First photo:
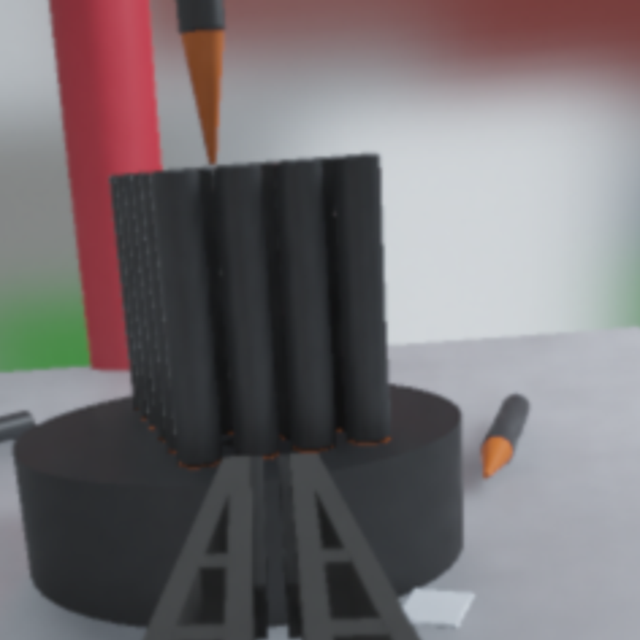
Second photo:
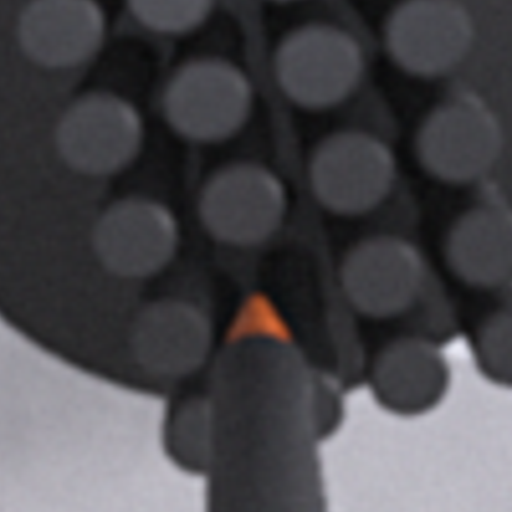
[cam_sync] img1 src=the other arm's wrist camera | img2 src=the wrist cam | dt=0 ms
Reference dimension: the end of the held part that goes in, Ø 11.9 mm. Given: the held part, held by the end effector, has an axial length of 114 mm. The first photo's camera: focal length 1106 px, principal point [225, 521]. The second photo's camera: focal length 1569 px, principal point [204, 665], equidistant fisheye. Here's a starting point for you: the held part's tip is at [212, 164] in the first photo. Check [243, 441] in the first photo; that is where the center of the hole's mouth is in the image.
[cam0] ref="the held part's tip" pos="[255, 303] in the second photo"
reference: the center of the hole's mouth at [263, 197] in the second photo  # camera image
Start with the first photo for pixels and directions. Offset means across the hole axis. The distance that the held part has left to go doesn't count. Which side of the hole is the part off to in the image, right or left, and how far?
Left, 2.5 mm
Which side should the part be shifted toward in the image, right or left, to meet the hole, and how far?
Right, 2.5 mm
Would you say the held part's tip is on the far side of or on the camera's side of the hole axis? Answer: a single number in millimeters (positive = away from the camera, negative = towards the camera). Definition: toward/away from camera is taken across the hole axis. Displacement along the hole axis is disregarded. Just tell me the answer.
1.5
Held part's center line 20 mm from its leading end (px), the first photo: [206, 88]
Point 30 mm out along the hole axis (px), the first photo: [235, 342]
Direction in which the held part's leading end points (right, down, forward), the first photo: [0.08, 0.95, 0.31]
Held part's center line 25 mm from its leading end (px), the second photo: [258, 354]
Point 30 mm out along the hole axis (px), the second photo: [266, 232]
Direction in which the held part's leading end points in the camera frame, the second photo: [0.02, -0.49, 0.87]
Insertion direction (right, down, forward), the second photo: [0.02, -0.49, 0.87]
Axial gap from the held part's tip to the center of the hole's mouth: 80.2 mm
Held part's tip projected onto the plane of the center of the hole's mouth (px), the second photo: [250, 190]
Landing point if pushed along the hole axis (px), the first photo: [234, 441]
